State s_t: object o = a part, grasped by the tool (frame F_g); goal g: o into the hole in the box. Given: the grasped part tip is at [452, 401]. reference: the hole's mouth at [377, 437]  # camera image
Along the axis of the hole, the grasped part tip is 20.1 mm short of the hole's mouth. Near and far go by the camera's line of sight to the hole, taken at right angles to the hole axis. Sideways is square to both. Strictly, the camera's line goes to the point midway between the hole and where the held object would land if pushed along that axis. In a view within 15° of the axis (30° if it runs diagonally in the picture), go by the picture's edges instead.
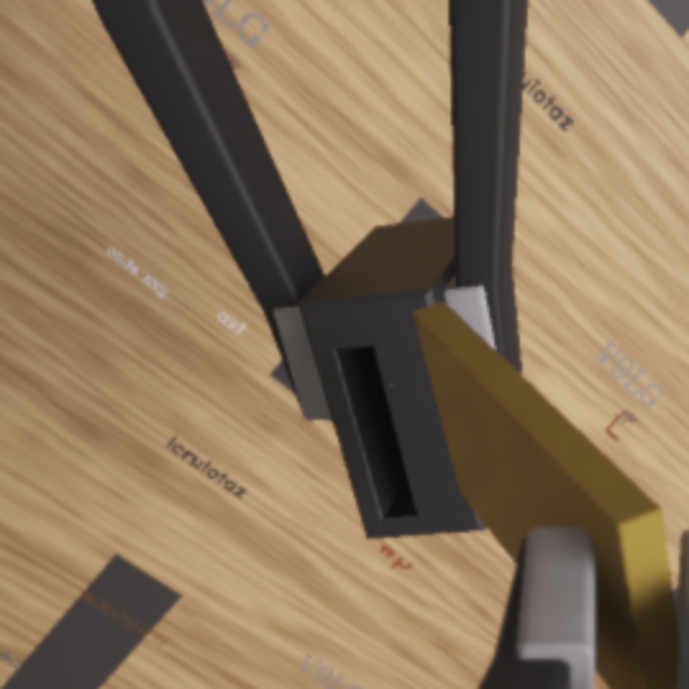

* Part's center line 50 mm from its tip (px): [564, 530]
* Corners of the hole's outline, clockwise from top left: [335, 351], [371, 347], [415, 516], [382, 519]
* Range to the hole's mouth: 22.8 cm
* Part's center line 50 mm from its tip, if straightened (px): [378, 543]
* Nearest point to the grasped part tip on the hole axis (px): [349, 483]
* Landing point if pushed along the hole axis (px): [473, 359]
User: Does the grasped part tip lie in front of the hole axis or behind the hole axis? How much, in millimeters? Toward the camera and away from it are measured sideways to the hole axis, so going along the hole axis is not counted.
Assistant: In front, 26 mm
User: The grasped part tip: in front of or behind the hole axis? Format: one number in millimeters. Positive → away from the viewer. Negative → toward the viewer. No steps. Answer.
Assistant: -26
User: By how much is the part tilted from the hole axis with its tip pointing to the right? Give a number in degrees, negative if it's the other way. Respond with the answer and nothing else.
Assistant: -26
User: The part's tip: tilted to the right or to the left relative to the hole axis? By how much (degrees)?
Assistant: Left, 26 degrees
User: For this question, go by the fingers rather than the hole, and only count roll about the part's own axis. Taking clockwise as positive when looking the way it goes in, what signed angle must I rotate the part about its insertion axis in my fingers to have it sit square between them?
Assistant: 10°
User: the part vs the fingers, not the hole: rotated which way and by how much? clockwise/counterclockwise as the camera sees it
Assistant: counterclockwise, 10°
